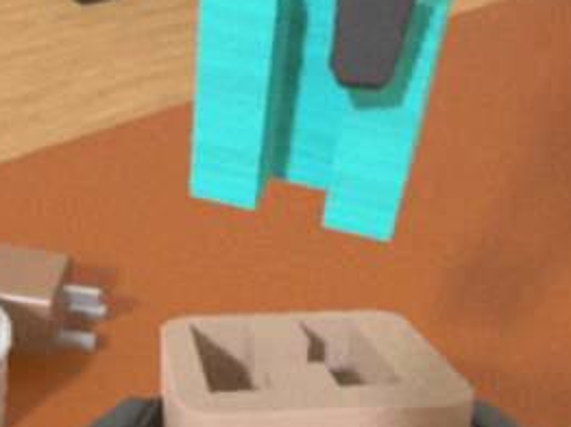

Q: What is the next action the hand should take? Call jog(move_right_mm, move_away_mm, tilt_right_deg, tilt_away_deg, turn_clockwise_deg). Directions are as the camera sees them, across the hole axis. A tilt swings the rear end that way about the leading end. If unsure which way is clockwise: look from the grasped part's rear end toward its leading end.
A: jog(-2.7, -1.2, -5, 20, -24)
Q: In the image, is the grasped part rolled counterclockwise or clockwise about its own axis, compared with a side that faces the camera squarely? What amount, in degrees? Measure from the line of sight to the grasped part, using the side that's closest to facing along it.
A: Clockwise, 8°
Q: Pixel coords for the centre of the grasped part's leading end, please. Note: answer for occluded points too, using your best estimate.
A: x=310, y=168
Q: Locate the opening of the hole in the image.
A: x=287, y=351
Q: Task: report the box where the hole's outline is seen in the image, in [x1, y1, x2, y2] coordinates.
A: [190, 318, 396, 392]
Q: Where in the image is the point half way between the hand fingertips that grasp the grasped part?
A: x=341, y=17
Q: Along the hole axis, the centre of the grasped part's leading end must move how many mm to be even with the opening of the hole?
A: 34.8 mm
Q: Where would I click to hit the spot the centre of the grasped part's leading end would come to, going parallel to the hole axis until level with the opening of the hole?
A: x=301, y=349
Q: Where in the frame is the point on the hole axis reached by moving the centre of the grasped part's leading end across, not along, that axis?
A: x=295, y=169
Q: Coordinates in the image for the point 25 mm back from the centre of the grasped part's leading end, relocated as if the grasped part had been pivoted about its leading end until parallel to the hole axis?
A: x=318, y=19
